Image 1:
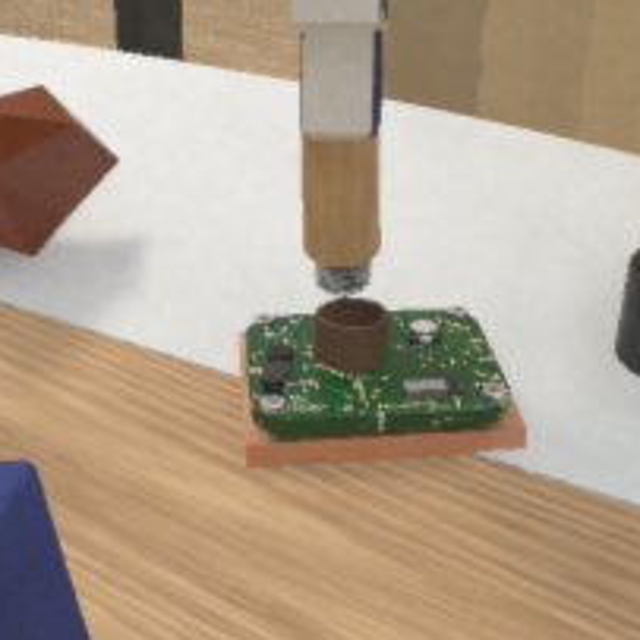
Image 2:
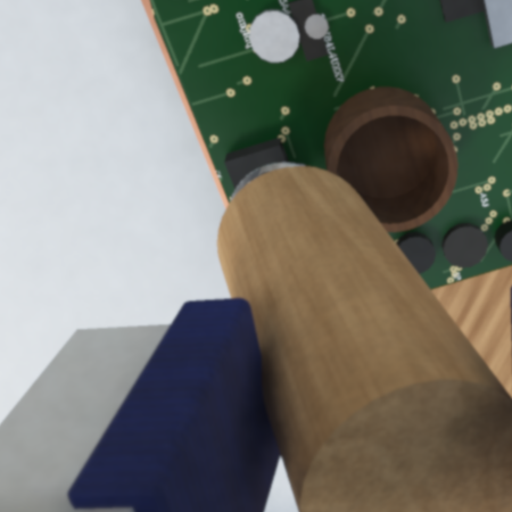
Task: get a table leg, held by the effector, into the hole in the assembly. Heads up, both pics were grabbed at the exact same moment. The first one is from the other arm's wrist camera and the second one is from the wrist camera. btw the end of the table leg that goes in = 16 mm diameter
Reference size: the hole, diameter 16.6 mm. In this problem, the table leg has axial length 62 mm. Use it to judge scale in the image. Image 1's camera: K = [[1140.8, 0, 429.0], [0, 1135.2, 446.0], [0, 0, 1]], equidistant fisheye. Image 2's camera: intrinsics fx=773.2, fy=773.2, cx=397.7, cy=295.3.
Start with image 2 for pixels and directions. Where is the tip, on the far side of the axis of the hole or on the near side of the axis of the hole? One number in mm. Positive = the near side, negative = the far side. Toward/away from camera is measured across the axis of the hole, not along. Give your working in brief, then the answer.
Image 2: tip at (281, 212), hole at (393, 171)
Image 1: tip at (342, 280), hole at (352, 312)
Let g be the gap along the axis, d the offset away from image 2's camera, and s the offset to the right in image 2
s ≈ -17.1 mm
In image 2 it looks -0.2 mm out along the axis: 0.33 g + 0.92 d + 0.21 s = -0.2
In image 1 it looks 8.9 mm out along the axis: 0.9 g + 0.01 d - 0.43 s = 8.9
Solving: g = 1.7 mm, d = 3.1 mm
Answer: -3.1
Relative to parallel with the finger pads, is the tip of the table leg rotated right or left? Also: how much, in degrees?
left, 21°
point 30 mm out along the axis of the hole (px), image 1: (353, 205)
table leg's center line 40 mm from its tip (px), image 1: (340, 152)
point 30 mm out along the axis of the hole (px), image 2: (424, 254)
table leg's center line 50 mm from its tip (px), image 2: (378, 399)
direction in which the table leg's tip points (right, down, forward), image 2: [-0.31, -0.43, 0.85]
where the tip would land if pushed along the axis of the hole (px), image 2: (281, 208)
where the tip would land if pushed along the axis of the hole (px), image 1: (342, 285)
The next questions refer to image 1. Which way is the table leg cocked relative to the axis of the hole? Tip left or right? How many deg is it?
right, 1°
